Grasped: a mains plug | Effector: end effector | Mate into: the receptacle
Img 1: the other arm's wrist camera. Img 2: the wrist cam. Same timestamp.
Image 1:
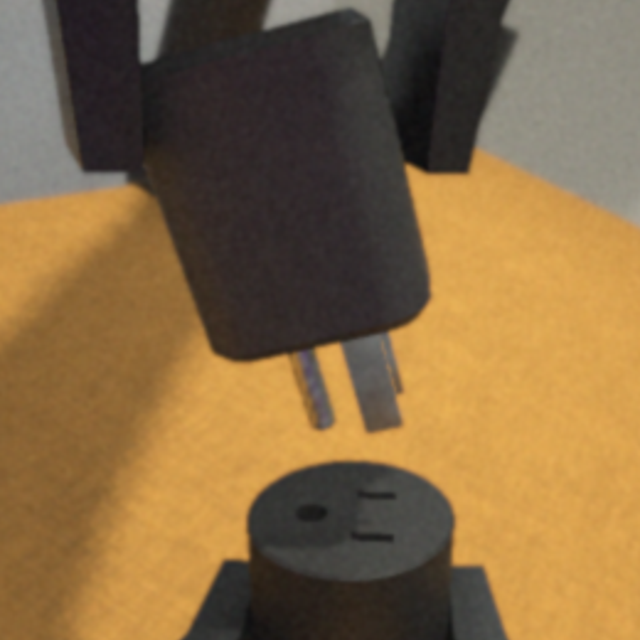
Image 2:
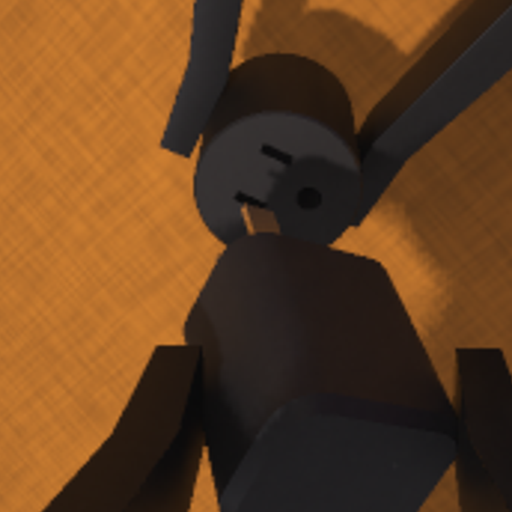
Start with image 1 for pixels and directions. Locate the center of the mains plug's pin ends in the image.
(357, 418)
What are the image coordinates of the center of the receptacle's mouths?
(345, 514)
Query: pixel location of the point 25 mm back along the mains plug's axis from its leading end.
(317, 281)
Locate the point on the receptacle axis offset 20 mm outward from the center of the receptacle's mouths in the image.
(345, 412)
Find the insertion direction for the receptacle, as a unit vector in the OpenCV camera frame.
[-0.03, 0.90, 0.44]
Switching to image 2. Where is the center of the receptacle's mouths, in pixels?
(284, 188)
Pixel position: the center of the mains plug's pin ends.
(265, 240)
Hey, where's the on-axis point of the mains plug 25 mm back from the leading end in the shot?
(294, 322)
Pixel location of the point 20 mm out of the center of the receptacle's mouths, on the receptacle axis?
(283, 234)
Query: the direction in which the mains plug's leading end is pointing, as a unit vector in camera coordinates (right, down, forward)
[-0.29, -0.51, 0.81]
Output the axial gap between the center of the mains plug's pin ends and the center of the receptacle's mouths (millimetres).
16.5
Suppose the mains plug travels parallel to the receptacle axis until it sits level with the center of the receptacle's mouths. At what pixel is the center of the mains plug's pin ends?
(268, 202)
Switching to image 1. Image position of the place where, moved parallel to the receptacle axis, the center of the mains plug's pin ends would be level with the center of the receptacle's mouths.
(356, 499)
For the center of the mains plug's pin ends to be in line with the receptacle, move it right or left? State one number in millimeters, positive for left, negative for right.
+2.1
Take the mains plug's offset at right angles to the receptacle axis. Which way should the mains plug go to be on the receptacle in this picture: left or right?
left
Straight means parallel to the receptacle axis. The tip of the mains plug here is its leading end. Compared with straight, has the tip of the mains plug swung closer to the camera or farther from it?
closer
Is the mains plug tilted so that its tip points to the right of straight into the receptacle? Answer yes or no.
yes
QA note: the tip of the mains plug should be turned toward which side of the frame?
Left
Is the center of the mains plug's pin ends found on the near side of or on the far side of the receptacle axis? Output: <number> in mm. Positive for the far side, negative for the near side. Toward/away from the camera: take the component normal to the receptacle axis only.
+4.6
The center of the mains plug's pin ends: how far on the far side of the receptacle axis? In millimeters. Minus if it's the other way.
+4.6
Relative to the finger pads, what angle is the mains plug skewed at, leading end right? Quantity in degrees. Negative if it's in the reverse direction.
+17
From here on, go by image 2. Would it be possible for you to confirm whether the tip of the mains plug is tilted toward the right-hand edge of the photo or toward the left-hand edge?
It is tilted toward the left-hand edge.
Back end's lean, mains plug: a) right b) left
a
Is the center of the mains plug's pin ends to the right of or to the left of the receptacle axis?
left
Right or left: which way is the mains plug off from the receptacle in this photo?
It's off to the left.
